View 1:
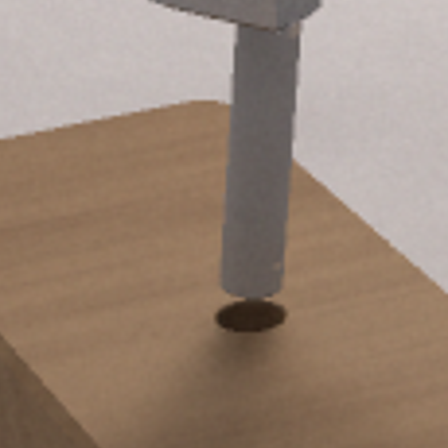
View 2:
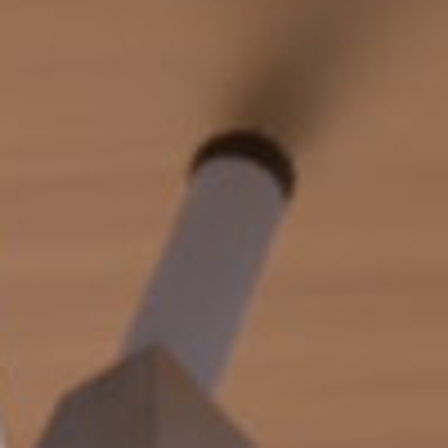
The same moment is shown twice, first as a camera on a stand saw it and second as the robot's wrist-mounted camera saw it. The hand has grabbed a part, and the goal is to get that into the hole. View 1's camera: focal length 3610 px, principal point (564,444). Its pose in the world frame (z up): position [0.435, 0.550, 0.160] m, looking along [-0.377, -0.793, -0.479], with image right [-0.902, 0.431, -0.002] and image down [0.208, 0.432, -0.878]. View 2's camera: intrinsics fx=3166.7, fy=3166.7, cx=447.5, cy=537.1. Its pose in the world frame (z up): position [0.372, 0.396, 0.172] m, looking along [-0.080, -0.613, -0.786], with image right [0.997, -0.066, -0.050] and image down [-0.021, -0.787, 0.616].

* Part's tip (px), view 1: (250,289)
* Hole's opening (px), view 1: (250,315)
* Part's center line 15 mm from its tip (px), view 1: (263,105)
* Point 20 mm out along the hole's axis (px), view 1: (239,80)
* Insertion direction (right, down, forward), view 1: [0.00, 0.88, 0.48]
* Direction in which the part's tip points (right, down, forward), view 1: [-0.10, 0.92, 0.38]
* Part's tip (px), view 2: (237,195)
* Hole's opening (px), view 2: (242,177)
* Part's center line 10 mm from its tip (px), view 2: (190,314)
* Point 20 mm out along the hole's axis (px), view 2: (198,404)
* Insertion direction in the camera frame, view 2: [0.05, -0.62, 0.79]
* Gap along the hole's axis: 2.6 mm
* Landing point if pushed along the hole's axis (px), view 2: (243,168)
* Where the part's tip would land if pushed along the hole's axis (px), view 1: (252,318)
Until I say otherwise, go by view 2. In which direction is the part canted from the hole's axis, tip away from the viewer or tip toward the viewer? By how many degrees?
Toward, 5°
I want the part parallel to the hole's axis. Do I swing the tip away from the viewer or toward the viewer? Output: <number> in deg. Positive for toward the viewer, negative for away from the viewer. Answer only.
-5
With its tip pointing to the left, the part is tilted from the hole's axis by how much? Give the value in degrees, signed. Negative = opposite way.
-7
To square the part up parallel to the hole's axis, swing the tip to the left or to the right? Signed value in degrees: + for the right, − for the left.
-7
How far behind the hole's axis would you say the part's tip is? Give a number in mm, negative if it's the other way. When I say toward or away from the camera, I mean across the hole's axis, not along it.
-0.6
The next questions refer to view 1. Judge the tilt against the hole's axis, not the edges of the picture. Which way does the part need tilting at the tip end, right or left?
Right
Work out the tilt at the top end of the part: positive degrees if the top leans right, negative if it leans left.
+6°
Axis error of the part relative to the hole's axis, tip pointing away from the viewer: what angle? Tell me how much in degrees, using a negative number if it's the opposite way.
-6
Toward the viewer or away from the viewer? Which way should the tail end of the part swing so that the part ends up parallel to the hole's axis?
Toward
